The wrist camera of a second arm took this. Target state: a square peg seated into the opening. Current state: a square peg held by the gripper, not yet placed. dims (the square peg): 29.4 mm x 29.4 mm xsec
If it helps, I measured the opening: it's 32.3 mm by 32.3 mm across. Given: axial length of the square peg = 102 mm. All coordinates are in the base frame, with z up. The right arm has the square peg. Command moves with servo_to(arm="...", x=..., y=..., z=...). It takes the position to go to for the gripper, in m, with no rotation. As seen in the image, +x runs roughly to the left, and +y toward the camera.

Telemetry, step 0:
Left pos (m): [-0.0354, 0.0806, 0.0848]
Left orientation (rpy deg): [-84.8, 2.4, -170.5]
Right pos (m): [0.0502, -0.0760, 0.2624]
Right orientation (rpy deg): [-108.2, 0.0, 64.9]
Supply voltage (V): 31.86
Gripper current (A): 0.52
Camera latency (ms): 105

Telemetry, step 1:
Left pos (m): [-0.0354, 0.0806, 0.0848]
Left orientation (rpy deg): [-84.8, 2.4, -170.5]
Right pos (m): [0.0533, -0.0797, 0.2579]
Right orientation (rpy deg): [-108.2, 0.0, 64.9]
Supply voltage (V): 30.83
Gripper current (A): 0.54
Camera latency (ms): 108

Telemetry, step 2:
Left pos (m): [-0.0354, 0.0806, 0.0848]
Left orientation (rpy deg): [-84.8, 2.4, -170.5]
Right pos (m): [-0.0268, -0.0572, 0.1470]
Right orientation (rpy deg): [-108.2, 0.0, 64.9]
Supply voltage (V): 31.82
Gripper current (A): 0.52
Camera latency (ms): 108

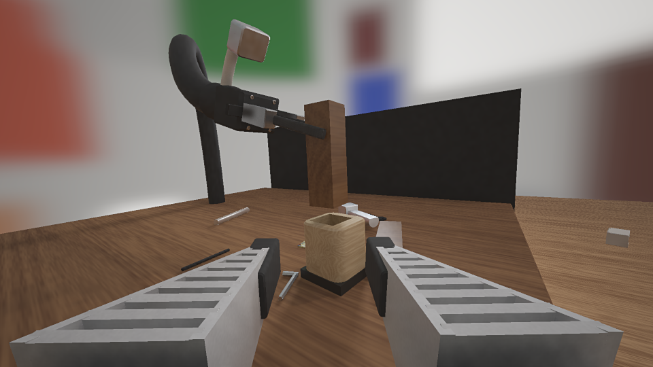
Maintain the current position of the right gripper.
servo_to(arm="right", x=-0.0268, y=-0.0572, z=0.1470)
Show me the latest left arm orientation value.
[-84.8, 2.4, -170.5]
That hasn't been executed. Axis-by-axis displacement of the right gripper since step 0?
[-0.0770, 0.0188, -0.1154]
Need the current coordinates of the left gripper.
[-0.0354, 0.0806, 0.0848]
